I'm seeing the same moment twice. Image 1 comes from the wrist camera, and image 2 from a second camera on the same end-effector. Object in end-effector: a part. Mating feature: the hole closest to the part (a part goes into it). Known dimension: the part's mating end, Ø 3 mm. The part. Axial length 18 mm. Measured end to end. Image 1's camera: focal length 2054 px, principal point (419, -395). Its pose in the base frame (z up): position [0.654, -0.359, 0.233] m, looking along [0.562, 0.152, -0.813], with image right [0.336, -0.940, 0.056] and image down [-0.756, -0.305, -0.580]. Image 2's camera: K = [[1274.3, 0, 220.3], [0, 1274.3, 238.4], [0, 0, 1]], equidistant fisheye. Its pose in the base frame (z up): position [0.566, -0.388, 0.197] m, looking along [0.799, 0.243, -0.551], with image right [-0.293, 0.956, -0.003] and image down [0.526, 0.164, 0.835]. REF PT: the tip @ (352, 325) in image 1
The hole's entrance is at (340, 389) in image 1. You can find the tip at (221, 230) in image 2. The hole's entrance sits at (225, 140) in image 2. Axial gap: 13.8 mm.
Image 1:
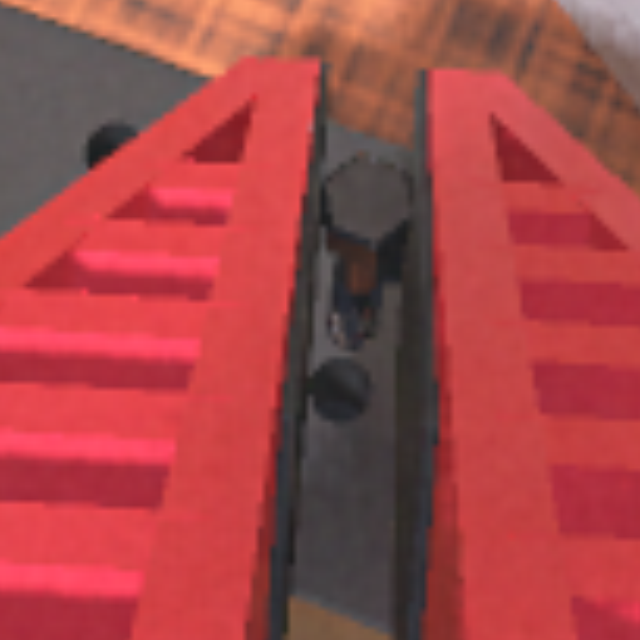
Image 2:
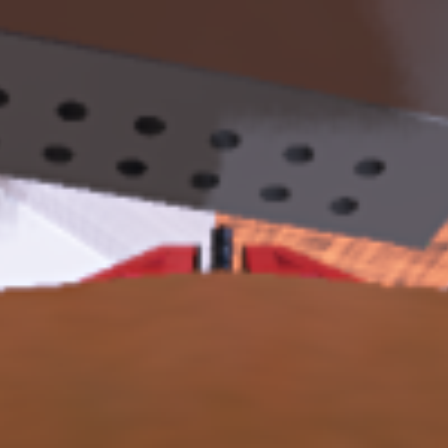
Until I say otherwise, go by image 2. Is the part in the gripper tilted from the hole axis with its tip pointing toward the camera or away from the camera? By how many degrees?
Toward, 4°
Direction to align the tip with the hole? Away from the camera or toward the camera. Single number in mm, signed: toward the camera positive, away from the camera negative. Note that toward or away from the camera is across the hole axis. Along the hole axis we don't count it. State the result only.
0
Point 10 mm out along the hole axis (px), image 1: (344, 344)
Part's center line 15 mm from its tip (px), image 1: (365, 223)
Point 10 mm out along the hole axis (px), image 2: (224, 204)
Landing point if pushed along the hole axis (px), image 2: (222, 140)
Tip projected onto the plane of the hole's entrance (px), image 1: (346, 389)
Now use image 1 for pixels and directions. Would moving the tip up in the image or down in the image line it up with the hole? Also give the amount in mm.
0 mm
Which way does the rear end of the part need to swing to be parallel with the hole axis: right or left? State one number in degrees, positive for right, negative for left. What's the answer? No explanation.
-1
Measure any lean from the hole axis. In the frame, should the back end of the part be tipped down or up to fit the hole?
down
